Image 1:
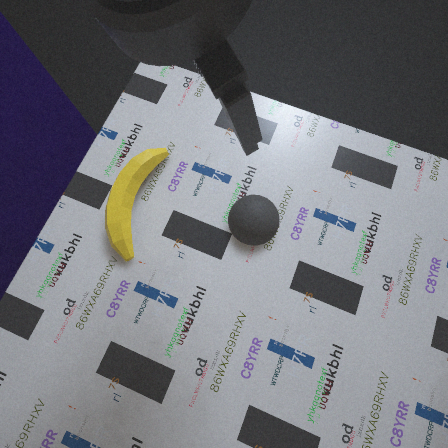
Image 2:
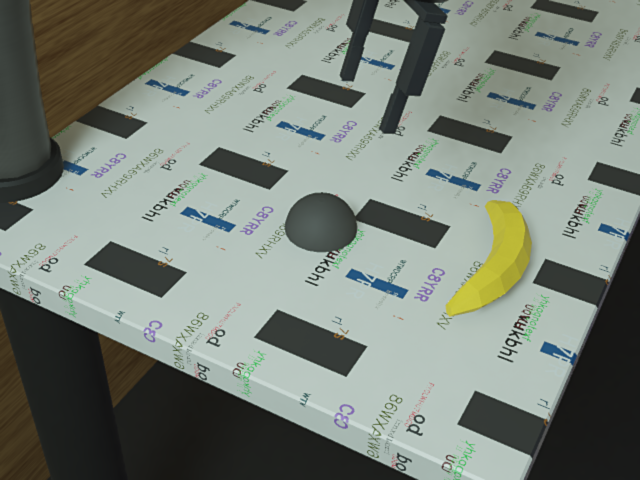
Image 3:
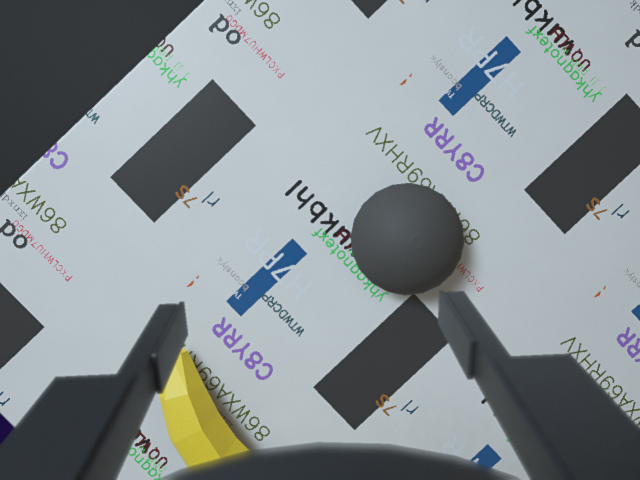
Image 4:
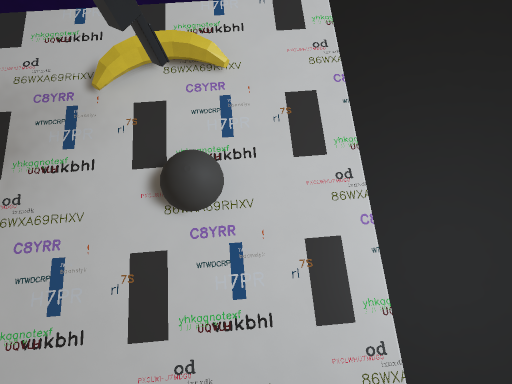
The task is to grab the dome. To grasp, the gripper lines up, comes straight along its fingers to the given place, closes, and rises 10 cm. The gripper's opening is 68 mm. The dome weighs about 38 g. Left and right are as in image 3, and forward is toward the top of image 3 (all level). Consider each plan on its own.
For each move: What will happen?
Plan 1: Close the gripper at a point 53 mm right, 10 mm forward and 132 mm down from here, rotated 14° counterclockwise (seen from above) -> It slips out of the fingers as they lift.
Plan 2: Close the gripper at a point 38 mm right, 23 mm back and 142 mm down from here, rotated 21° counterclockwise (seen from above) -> A finger hits the dome on the way in.
